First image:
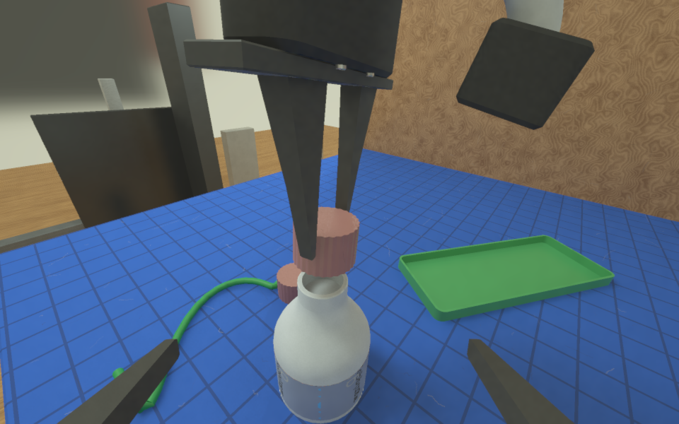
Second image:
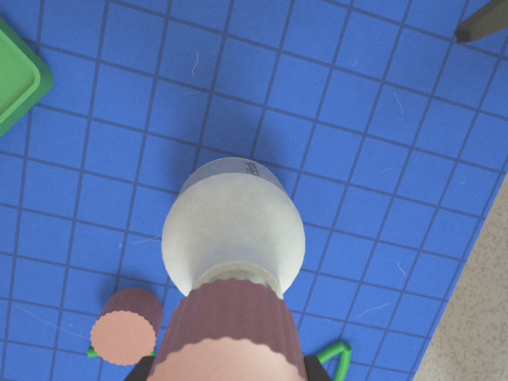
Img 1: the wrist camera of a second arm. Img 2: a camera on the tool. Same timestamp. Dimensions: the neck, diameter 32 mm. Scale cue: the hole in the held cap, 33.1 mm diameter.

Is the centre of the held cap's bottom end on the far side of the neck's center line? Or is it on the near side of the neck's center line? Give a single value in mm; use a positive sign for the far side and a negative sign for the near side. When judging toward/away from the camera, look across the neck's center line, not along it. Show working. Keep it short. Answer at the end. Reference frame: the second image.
The second image: leading end at [232, 336], neck at [236, 304]
The first image: leading end at [324, 257], neck at [322, 279]
Let g be the gap along the axis, d the offset away from the second image's camera, and s the offset to the right in the second image
s ≈ -1.5 mm
In the second image it looks 8.7 mm out along the axis: 0.55 g + 0.84 d + 0.01 s = 8.7
In the first image it looks 0.9 mm across the axis (right is positive): -0.89 d - 0.46 s = 0.9
Solving: g = 16.2 mm, d = -0.2 mm
=> -0.2

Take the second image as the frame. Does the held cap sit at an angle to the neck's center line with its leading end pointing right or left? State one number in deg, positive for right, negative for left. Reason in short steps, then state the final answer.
Leading end at [232, 336]
10 mm back along its center line: [230, 361]
If it were straight, that would be at [233, 361]
The difference has a component of 2.5 px left
At about 3.81 px/mm, that's 2.5 / 3.81 = 0.7 mm
Its back end leans asin(0.7 / 10) = 4° that way, so its leading end points right
=> 4

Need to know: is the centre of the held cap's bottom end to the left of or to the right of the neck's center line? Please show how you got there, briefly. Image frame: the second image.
Leading end at [232, 336], neck at [236, 304]
Gap along the axis ≈ 16.2 mm
Pushed straight on, it lands at [232, 304]
Its miss has a component of 4.6 px left
Scale that way ≈ 2.96 px/mm
Offset = 4.6 / 2.96 = 1.6 mm
=> left
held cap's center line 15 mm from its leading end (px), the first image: [325, 236]
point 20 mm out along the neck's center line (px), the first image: [323, 253]
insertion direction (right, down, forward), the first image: [-0.03, 0.88, 0.47]
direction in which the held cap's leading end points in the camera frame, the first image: [-0.07, 0.91, 0.42]
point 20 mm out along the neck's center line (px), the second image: [238, 345]
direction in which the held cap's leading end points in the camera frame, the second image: [0.00, -0.25, 0.97]
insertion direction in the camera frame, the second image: [-0.06, -0.26, 0.96]
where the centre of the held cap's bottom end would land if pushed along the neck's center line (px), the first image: [324, 277]

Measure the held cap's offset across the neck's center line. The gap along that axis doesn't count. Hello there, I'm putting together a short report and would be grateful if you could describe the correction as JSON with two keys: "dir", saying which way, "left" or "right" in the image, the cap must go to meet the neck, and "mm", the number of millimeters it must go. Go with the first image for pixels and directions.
{"dir": "left", "mm": 0.9}

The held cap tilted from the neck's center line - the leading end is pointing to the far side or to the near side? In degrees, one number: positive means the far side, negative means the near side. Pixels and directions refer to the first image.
-3

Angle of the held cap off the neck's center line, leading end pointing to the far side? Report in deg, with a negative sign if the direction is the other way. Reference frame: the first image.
-3
